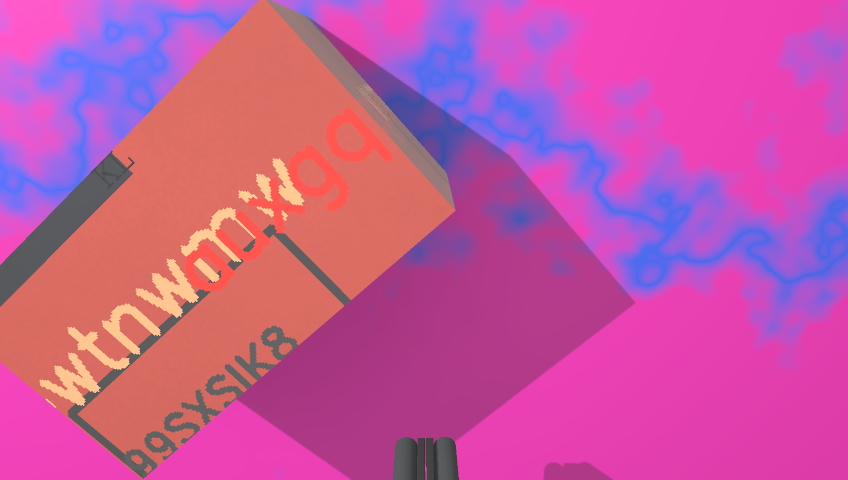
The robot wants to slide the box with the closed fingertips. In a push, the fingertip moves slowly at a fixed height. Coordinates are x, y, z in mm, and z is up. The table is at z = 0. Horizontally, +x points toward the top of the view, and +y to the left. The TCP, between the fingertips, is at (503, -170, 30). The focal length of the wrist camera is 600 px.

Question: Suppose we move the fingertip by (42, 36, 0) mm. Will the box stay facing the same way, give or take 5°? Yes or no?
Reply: Yes

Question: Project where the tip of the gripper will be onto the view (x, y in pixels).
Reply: (220, 270)

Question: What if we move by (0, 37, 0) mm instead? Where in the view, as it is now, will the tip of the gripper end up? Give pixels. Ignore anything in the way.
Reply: (234, 474)

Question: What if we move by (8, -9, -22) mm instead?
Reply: (464, 381)

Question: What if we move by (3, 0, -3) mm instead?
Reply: (425, 452)

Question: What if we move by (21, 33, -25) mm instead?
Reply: (279, 320)
